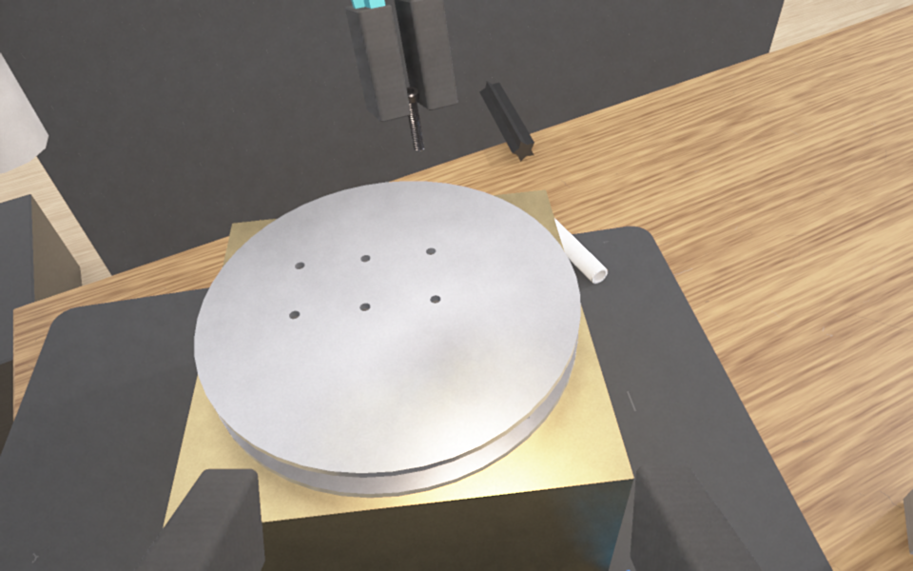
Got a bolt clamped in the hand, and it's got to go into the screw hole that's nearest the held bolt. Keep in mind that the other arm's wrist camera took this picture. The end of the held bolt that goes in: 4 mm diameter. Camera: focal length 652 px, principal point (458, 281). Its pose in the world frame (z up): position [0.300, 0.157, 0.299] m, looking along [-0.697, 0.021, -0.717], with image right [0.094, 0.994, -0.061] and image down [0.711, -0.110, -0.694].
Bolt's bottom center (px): (419, 148)
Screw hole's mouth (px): (430, 251)
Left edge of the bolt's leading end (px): (413, 149)
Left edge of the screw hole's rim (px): (425, 251)
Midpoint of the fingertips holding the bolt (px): (411, 107)
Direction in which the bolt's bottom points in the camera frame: [0.10, 0.69, 0.72]
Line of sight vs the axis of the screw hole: 47 degrees
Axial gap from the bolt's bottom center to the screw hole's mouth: 53.5 mm
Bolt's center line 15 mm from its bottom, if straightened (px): (414, 112)
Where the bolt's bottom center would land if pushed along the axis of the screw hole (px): (432, 254)

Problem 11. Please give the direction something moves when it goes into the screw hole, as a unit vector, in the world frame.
[0.00, 0.00, -1.00]

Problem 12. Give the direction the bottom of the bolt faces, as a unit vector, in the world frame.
[-0.01, 0.04, -1.00]

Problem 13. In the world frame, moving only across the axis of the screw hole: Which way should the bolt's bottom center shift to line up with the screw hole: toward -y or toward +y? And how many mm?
0.5 mm -y

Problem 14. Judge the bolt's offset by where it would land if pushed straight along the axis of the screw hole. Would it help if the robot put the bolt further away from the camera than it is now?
Yes

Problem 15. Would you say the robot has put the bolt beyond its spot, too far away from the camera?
No

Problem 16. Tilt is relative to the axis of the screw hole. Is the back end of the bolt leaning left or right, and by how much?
Left, 2°
